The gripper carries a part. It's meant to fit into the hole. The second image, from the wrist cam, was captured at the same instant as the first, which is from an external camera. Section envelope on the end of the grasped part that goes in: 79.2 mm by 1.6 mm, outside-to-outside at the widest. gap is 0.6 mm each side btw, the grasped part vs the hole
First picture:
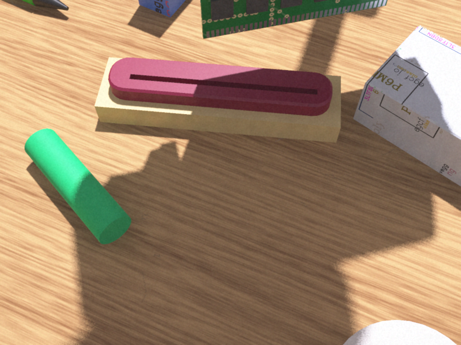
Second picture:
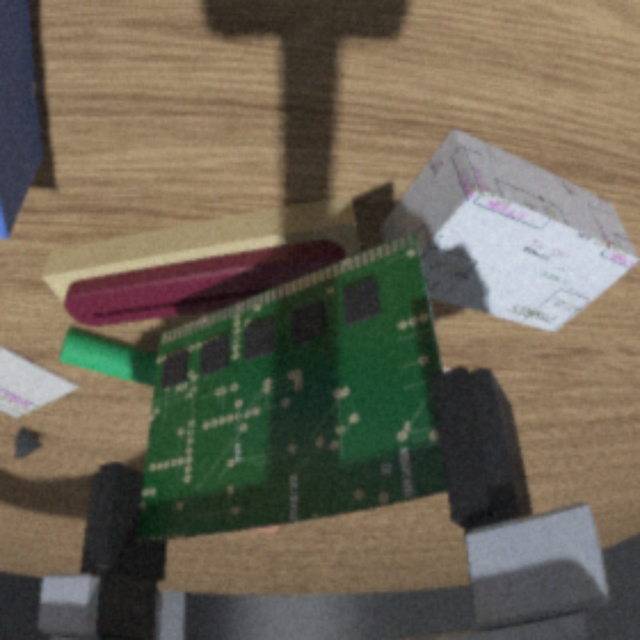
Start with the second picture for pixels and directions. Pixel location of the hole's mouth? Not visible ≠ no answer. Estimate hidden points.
(203, 299)

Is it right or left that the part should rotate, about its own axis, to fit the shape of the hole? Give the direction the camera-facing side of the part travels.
Right

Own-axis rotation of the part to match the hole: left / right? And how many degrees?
Right, 20°

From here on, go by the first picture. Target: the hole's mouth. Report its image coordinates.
(222, 84)

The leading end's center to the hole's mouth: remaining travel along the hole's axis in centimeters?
1.78 cm

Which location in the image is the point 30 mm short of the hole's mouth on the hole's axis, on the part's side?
(221, 32)

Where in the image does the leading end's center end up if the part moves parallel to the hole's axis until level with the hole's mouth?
(291, 51)

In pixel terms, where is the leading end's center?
(296, 21)

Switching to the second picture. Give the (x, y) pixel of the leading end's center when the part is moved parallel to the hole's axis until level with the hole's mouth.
(274, 239)

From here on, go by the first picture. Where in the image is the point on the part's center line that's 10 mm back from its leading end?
(298, 2)

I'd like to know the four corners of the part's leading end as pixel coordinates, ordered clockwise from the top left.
(206, 35), (380, 4), (381, 6), (207, 38)

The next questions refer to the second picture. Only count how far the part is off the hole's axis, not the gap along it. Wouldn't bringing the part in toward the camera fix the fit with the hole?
No

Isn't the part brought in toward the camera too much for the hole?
Yes

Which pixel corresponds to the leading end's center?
(274, 290)

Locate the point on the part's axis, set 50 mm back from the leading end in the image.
(274, 474)
